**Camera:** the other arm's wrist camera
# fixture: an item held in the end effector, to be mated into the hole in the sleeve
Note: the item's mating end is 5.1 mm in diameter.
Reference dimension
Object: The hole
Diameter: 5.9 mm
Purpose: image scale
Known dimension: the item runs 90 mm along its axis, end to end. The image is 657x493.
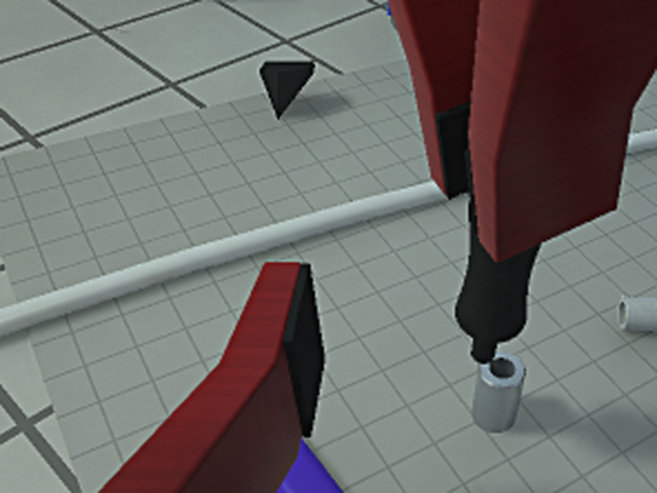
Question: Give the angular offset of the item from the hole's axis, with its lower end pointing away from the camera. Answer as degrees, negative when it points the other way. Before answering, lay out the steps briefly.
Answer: Lower end at [482, 354]
30 mm back along its center line: [500, 263]
If it were straight, that would be at [499, 248]
The difference has a component of 13.5 px towards the camera
At about 3.7 px/mm, that's 13.5 / 3.7 = 3.6 mm
Its back end leans asin(3.6 / 30) = 7° that way, so its lower end points away from the camera
=> +7

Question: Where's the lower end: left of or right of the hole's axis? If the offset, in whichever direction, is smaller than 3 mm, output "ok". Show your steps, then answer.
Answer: Lower end at [482, 354], hole at [502, 368]
Gap along the axis ≈ 7.3 mm
Pushed straight in, it lands at [479, 376]
Its miss has a component of 21.2 px left
Scale that way ≈ 4.62 px/mm
Offset = 21.2 / 4.62 = 4.6 mm
=> Left

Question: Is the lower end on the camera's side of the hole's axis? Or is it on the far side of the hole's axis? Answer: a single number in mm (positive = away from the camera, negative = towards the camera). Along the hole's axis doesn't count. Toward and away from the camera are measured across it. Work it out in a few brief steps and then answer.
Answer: Lower end at [482, 354], hole at [502, 368]
Gap along the axis ≈ 7.3 mm
Pushed straight in, it lands at [479, 376]
Its miss has a component of 11.8 px towards the camera
Scale that way ≈ 3.61 px/mm
Offset = 11.8 / 3.61 = 3.3 mm
=> -3.3

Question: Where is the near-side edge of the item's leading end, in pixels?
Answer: [481, 364]

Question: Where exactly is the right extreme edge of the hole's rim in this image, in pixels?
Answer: [515, 370]

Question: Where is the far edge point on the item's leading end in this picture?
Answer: [484, 344]

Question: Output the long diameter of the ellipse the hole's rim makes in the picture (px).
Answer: 27 px

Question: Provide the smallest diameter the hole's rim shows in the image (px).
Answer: 21 px

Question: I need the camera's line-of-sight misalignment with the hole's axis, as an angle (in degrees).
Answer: 40°
